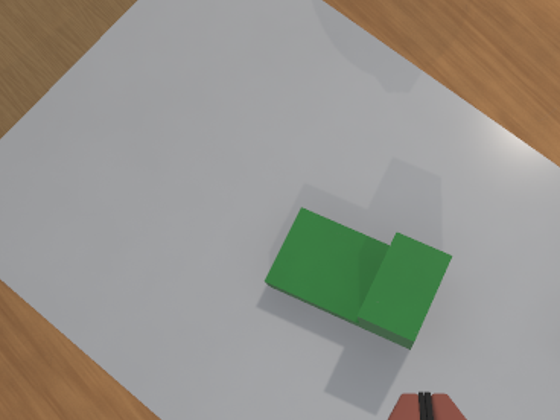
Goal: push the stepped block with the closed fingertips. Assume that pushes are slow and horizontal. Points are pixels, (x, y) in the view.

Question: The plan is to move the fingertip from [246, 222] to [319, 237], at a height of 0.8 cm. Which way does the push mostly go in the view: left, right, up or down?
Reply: right

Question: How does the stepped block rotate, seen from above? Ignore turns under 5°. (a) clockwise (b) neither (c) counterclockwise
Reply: a
